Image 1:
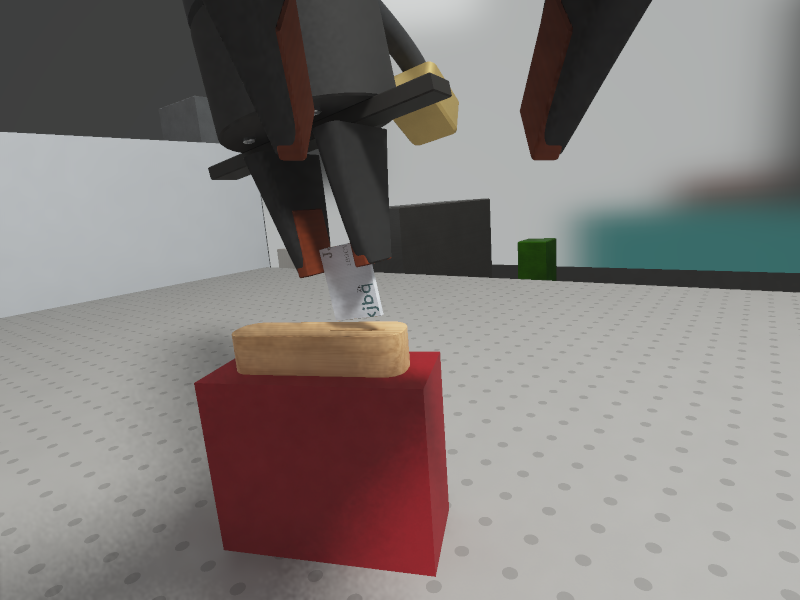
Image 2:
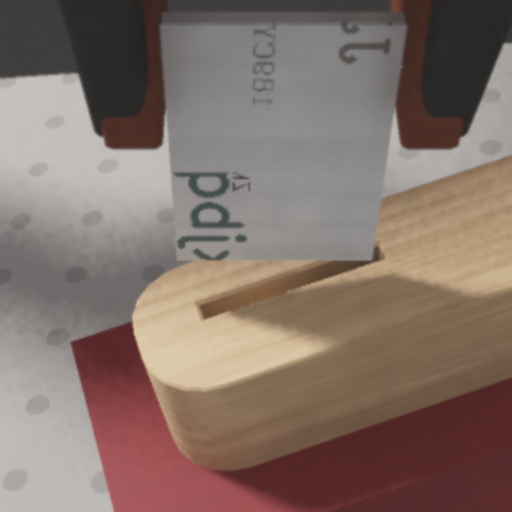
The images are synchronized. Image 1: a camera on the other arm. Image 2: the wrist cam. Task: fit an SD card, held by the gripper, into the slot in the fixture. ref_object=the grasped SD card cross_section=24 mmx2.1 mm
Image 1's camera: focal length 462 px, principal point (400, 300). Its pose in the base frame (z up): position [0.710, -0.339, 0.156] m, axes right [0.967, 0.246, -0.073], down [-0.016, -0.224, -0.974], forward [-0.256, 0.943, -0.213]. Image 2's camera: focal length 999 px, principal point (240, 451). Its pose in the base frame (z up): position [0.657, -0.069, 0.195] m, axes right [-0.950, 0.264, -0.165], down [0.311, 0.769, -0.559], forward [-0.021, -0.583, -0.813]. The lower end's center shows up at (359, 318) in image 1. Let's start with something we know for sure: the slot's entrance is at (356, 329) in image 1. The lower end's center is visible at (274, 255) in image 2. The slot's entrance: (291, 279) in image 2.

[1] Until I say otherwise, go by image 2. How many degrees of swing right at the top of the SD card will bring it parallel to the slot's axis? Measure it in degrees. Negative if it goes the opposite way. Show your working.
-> Lower end at (274, 255)
30 mm back along its center line: (282, 35)
If it were straight, that would be at (232, 39)
The difference has a component of 49.8 px right
At about 10.12 px/mm, that's 49.8 / 10.12 = 4.9 mm
Its top leans asin(4.9 / 30) = 9° that way, so its lower end points left
Answer: -9

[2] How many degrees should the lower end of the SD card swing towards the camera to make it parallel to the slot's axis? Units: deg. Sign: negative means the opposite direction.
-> 1

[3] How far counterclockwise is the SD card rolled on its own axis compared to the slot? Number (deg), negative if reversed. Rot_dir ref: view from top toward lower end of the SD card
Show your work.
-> Across its lower end, its midline runs from (177, 255) to (371, 255)
Matched to the slot, that would run from (180, 275) to (365, 236)
So it's rolled about 16° clockwise
Answer: -16

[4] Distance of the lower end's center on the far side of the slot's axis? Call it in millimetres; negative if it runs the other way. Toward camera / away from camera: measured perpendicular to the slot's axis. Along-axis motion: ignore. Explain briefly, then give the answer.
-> Image 2: lower end at (274, 255), slot at (291, 279)
Image 1: lower end at (359, 318), slot at (356, 329)
Let g be the gap along the axis, d the offset away from image 2's camera, and s the offset to the right in image 2
s ≈ -1.6 mm
In image 2 it looks 3.3 mm out along the axis: 0.7 g + 0.71 d + 0.01 s = 3.3
In image 1 it looks 4.8 mm out along the axis: 0.96 g - 0.23 d + 0.14 s = 4.8
Solving: g = 5.1 mm, d = -0.4 mm
Answer: -0.4
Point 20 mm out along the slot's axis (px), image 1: (352, 284)
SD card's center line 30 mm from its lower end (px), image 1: (343, 249)
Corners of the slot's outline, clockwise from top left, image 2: (198, 303), (378, 242), (386, 256), (203, 317)
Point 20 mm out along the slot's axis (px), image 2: (269, 154)
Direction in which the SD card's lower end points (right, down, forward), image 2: [0.00, 0.57, 0.83]
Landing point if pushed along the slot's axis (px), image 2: (279, 284)
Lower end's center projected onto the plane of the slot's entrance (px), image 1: (360, 329)
